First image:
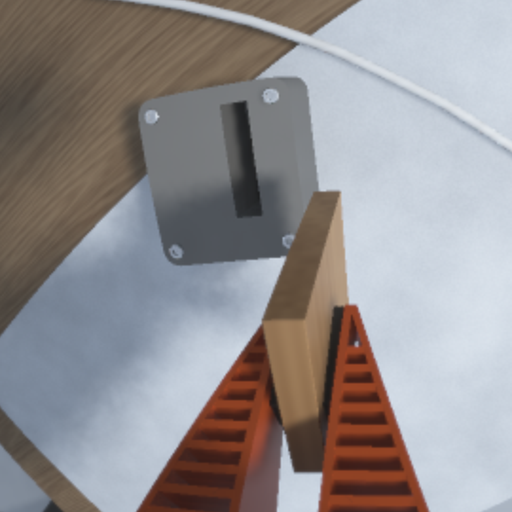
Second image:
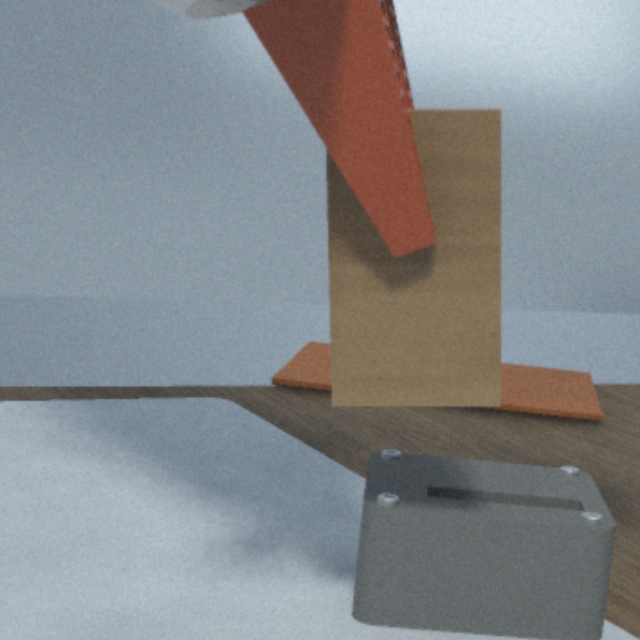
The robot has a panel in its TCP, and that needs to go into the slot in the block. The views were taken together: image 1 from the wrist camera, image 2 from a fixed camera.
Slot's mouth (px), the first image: [241, 160]
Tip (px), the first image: [332, 252]
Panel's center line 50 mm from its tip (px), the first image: [304, 372]
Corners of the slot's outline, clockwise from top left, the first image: [219, 104], [246, 100], [263, 215], [236, 218]
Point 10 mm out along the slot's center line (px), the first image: [229, 166]
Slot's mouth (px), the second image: [505, 498]
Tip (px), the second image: [417, 402]
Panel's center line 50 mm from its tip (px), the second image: [414, 156]
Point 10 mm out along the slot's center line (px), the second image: [510, 456]
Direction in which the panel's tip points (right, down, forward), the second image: [0.00, 0.98, 0.18]
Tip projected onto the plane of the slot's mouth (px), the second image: [404, 529]
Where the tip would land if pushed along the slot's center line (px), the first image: [346, 224]
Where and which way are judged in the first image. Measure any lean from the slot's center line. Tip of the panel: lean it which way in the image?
Right
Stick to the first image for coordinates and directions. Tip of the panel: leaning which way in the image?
Left
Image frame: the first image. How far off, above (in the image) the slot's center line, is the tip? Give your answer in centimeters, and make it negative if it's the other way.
-2.1
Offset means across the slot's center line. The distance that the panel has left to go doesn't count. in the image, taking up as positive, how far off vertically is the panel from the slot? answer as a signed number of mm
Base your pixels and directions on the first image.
-21 mm
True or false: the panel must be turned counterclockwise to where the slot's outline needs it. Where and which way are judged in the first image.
True
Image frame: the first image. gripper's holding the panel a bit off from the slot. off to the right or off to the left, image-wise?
to the right
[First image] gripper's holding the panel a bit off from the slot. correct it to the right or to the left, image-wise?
to the left
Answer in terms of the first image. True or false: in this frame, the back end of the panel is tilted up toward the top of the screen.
False
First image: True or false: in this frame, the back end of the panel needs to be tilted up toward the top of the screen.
True
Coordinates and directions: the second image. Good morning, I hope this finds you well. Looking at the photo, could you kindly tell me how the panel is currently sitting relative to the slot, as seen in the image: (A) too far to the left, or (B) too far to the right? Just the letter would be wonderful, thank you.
A
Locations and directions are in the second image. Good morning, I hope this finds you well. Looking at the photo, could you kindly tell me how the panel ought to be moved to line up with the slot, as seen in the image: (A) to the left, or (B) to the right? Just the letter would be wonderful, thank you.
B
